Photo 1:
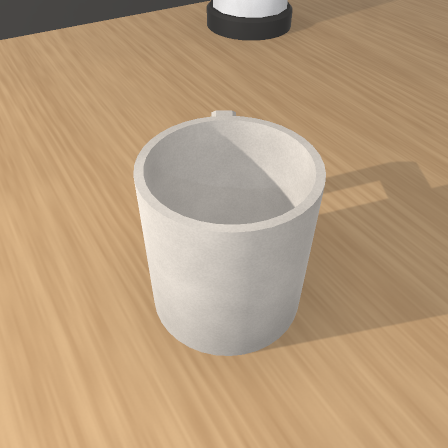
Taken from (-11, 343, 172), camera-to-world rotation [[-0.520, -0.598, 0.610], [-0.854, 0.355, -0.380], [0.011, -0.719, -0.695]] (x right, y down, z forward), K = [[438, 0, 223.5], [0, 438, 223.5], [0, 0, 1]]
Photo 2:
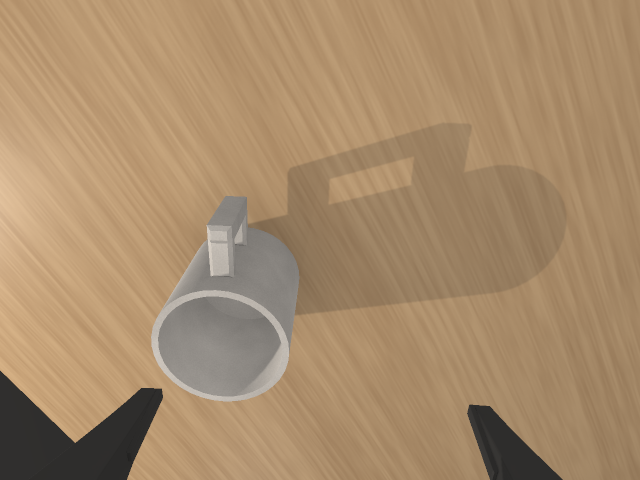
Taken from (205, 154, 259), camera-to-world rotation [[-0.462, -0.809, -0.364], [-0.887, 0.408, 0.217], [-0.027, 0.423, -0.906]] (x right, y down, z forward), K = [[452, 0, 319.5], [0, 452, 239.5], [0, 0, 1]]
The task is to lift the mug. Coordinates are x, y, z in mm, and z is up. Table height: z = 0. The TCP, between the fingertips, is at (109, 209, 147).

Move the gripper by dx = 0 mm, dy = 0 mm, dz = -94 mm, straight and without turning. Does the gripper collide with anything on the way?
Yes
